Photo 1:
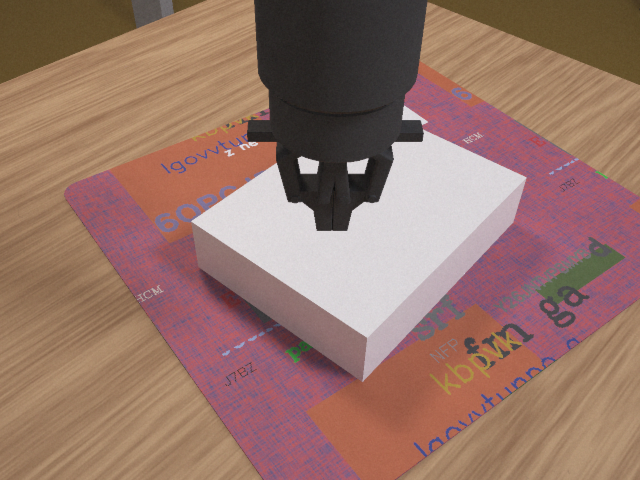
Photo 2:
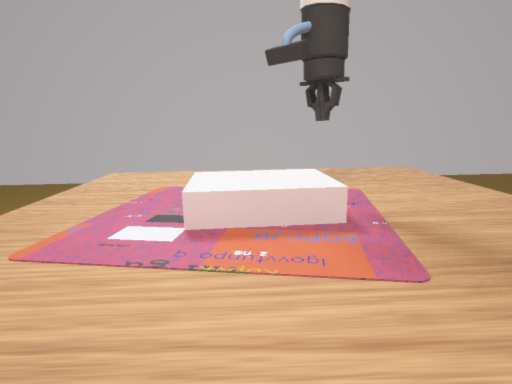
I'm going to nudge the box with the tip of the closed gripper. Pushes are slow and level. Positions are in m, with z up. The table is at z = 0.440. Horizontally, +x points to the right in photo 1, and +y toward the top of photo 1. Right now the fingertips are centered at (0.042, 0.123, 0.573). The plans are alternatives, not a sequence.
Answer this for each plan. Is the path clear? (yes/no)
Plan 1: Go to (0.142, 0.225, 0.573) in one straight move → yes
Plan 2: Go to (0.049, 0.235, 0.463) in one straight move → no
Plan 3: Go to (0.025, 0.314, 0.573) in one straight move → yes
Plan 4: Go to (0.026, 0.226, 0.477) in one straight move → no
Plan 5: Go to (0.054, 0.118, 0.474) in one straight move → no
